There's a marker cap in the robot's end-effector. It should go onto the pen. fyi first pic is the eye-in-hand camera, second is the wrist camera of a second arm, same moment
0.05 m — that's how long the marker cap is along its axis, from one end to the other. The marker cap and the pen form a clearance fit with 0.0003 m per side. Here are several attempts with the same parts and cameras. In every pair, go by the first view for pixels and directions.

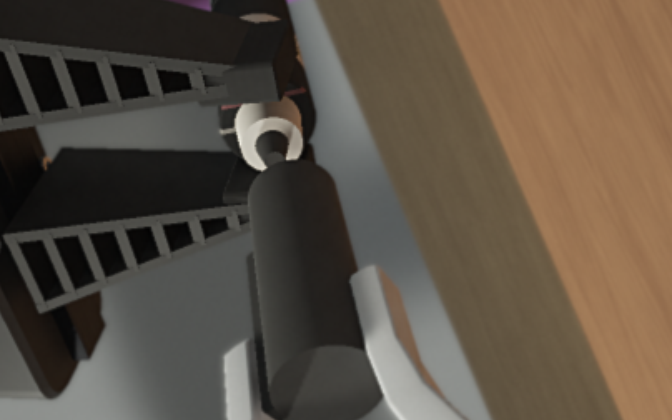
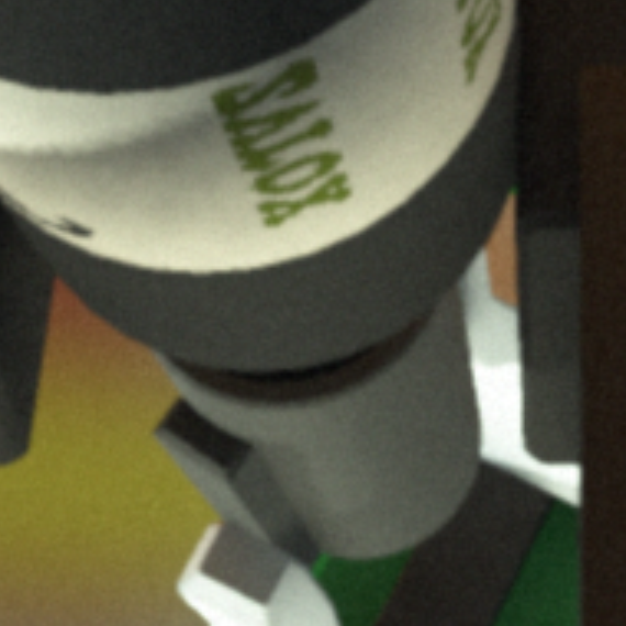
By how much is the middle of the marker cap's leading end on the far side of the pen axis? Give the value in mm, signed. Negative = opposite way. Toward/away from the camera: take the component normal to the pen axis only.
2.4

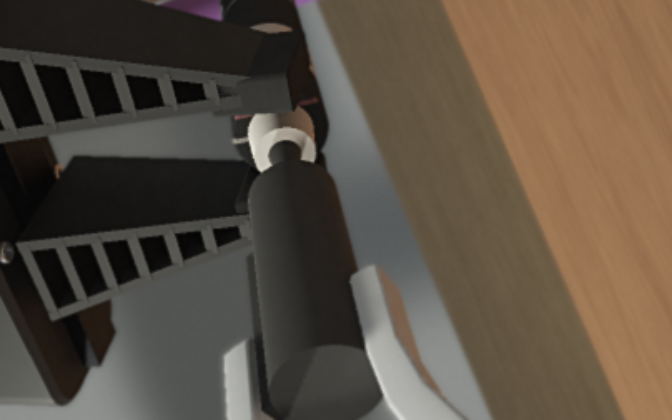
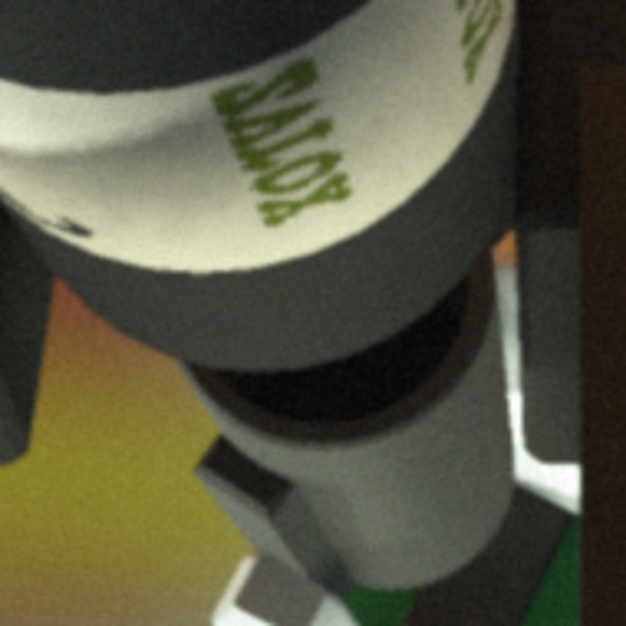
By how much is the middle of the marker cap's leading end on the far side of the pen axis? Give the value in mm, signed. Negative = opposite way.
0.0

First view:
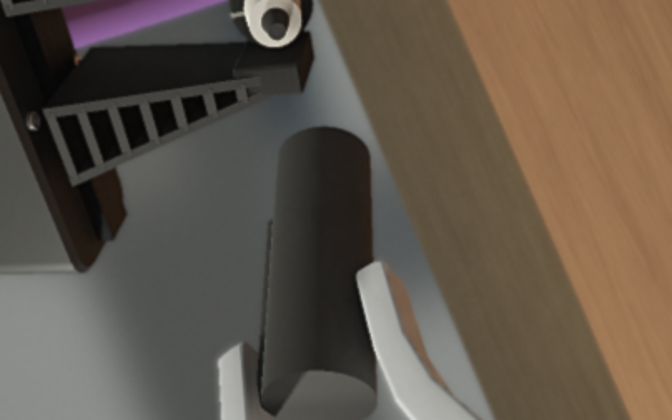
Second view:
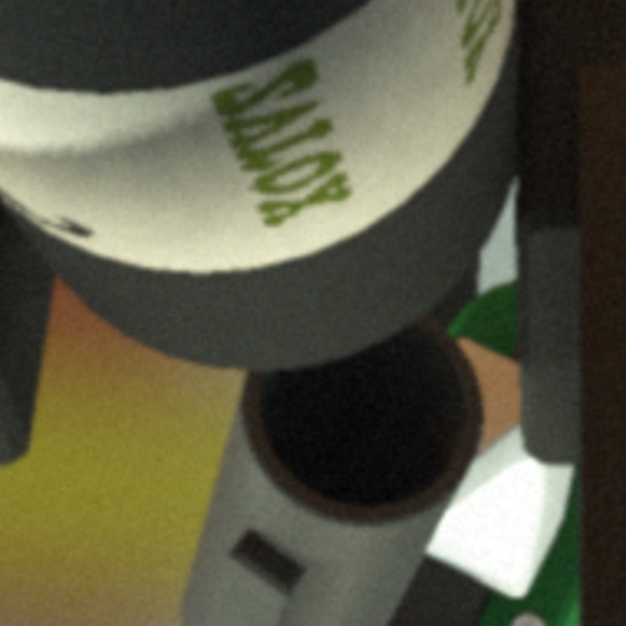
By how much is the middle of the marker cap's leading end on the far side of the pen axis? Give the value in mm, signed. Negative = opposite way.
2.2

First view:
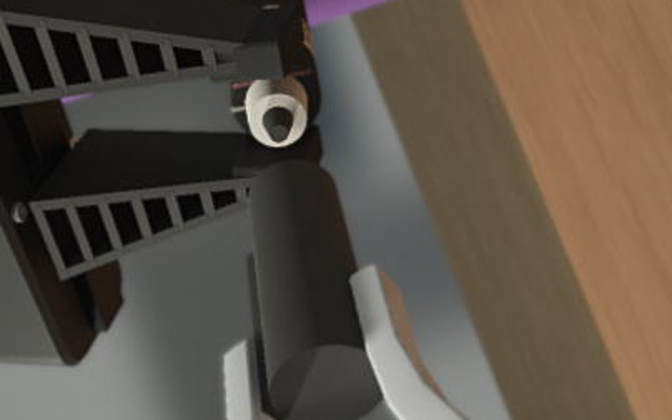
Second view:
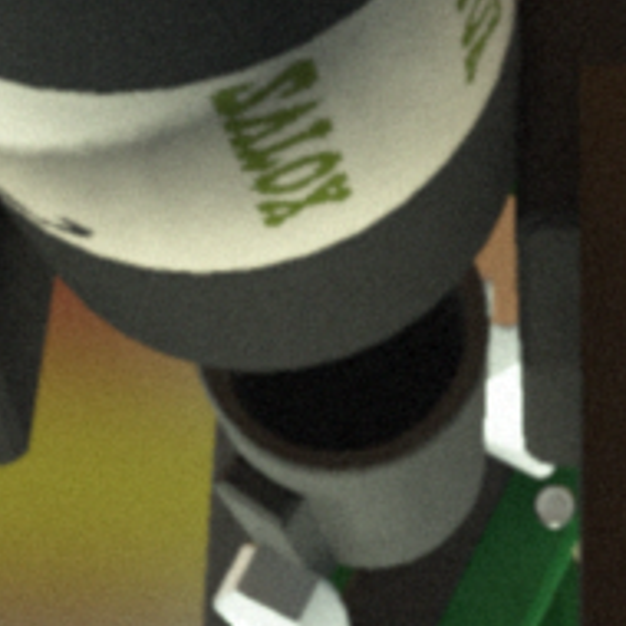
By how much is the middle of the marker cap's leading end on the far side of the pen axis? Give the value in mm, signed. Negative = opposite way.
0.6

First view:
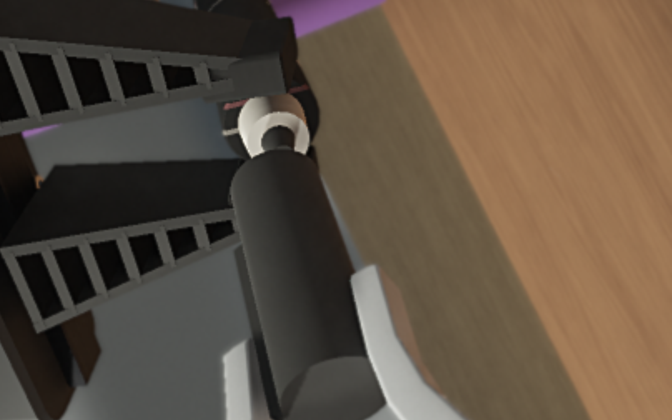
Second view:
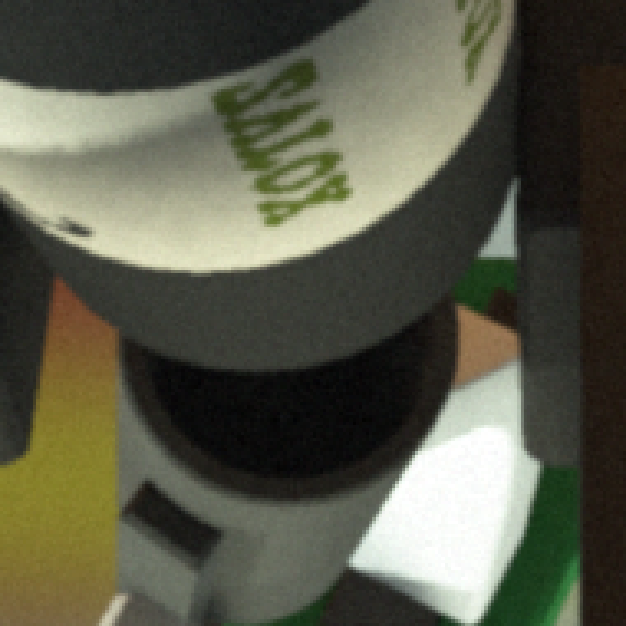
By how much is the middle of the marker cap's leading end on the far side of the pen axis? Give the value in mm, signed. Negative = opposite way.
1.3

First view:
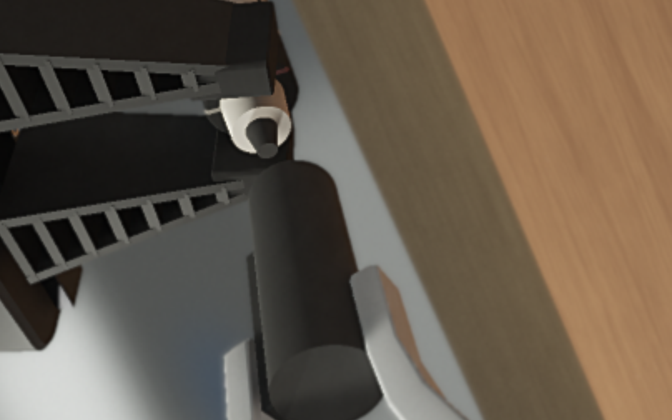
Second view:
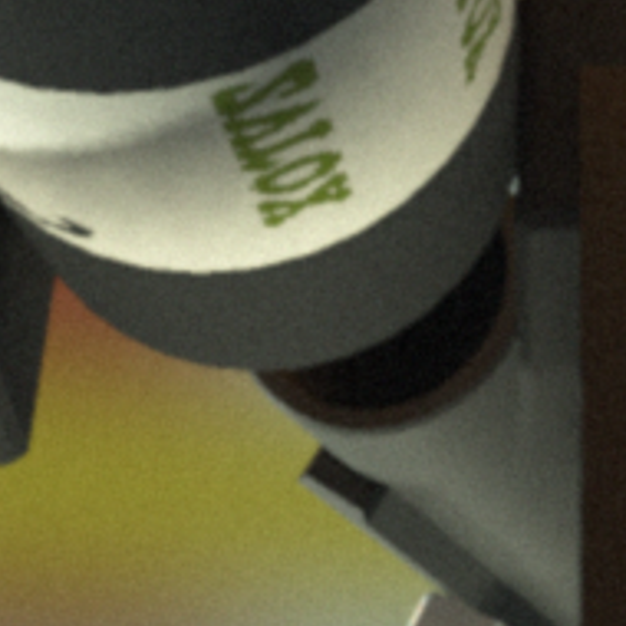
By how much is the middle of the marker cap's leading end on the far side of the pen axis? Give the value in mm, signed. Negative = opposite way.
-1.9
